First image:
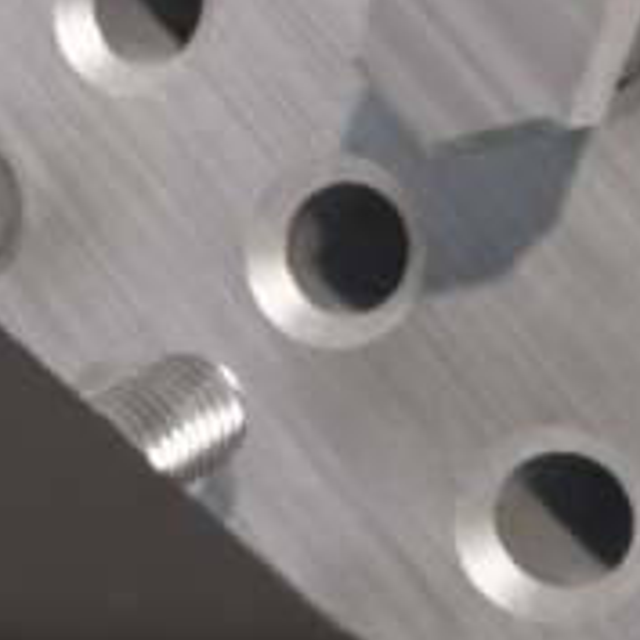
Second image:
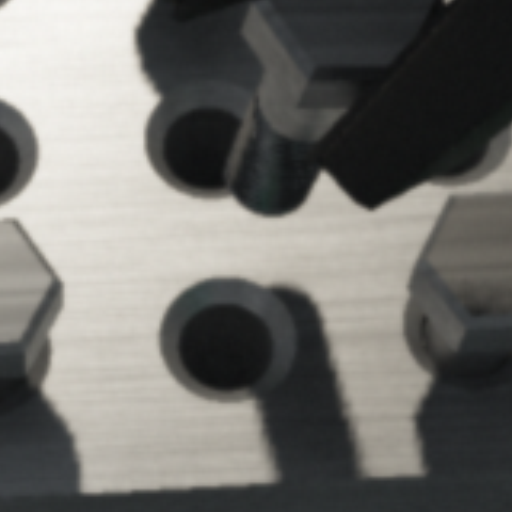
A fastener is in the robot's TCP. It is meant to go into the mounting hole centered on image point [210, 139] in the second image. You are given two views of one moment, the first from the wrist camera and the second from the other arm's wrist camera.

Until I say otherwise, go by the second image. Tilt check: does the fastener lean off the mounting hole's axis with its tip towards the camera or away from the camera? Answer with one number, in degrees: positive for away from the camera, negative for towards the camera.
+5
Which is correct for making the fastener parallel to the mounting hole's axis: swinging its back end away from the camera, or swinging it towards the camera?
Away
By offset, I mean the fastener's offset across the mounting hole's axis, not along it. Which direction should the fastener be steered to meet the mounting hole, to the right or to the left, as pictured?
It should be steered to the left.
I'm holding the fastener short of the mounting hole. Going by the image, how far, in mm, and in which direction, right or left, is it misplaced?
5.7 mm, right
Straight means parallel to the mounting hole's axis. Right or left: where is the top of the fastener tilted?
right
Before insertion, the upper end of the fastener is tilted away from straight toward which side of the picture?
Right
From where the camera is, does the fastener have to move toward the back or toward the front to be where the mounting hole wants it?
back
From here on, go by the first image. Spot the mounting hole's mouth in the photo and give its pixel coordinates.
[332, 252]
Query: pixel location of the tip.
[196, 410]
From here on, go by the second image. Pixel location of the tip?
[268, 177]
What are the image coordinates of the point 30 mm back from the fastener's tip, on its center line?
[335, 32]
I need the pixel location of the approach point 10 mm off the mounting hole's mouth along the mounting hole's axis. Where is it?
[217, 86]
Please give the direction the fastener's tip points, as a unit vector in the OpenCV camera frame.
[-0.06, 0.22, 0.97]
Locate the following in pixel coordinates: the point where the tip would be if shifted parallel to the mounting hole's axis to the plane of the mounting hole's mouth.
[259, 225]
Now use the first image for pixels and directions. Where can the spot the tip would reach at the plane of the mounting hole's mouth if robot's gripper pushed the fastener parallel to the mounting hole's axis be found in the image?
[271, 386]
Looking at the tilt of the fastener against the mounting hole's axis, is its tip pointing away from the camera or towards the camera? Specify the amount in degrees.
Towards, 3°
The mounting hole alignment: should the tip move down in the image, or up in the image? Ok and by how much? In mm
Up, 7.4 mm
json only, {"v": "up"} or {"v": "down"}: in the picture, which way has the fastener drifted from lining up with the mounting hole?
{"v": "down"}
